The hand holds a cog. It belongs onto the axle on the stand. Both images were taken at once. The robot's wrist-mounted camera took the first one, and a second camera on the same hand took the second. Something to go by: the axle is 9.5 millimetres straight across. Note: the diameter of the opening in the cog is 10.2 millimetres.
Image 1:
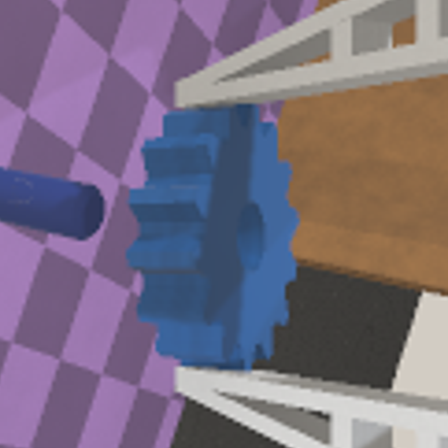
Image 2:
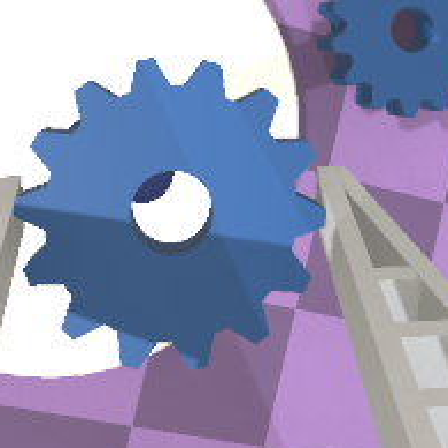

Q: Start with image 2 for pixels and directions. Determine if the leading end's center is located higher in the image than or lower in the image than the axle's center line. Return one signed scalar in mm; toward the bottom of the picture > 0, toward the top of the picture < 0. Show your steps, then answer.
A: Leading end at (171, 203), axle at (144, 171)
Gap along the axis ≈ 17.0 mm
Pushed straight on, it lands at (146, 187)
Its miss has a component of 15.9 px toward the bottom of the picture
Scale that way ≈ 6.91 px/mm
Offset = 15.9 / 6.91 = 2.3 mm
=> 2.3
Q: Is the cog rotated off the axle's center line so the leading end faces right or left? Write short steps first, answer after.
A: Leading end at (171, 203)
10 mm back along its center line: (171, 213)
If it were straight, that would be at (188, 213)
The difference has a component of 16.7 px left
At about 8.04 px/mm, that's 16.7 / 8.04 = 2.1 mm
Its back end leans asin(2.1 / 10) = 12° that way, so its leading end points right
=> Right
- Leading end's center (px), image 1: (187, 236)
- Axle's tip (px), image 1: (94, 214)
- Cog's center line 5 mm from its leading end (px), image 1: (221, 236)
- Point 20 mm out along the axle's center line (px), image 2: (174, 188)
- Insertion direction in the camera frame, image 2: [-0.29, 0.05, 0.96]
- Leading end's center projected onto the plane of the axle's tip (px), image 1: (86, 215)
